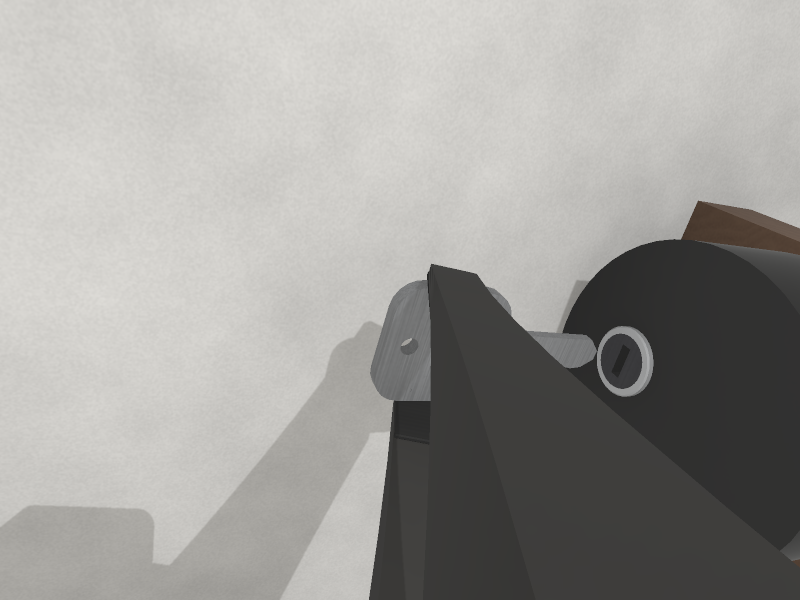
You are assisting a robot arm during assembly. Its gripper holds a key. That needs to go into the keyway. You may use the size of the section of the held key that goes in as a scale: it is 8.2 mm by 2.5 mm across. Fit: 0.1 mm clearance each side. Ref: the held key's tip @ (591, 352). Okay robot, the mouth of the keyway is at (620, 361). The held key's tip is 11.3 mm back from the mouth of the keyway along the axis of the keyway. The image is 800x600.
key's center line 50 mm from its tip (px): (411, 342)
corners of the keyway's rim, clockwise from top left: (623, 344), (630, 349), (618, 377), (611, 372)
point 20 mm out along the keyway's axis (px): (559, 360)
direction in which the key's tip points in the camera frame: [0.90, 0.08, 0.44]
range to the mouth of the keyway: 16.1 cm
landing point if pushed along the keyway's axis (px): (626, 352)

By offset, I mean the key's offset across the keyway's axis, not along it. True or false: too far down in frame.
False

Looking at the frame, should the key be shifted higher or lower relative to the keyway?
Lower

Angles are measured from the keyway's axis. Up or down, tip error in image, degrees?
Down 2°

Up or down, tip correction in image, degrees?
Up 2°

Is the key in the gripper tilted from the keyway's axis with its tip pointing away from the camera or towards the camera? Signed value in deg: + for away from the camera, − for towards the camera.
1

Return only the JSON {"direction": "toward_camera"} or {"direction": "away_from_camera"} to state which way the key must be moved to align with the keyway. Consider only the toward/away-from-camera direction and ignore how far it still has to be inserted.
{"direction": "away_from_camera"}

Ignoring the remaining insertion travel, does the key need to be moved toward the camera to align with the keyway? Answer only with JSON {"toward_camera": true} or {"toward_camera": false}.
{"toward_camera": false}
